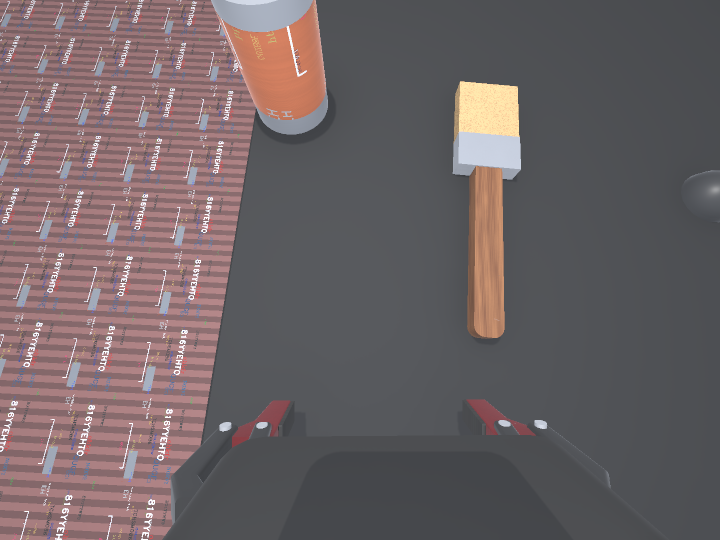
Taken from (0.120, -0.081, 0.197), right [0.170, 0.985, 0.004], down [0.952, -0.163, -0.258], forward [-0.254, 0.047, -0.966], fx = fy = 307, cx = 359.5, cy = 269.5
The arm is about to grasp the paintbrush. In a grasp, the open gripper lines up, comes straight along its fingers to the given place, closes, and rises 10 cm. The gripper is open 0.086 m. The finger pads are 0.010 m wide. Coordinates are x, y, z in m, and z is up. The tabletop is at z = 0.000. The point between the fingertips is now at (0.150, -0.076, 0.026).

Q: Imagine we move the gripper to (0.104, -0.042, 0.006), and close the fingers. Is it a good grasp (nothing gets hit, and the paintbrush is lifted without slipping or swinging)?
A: No
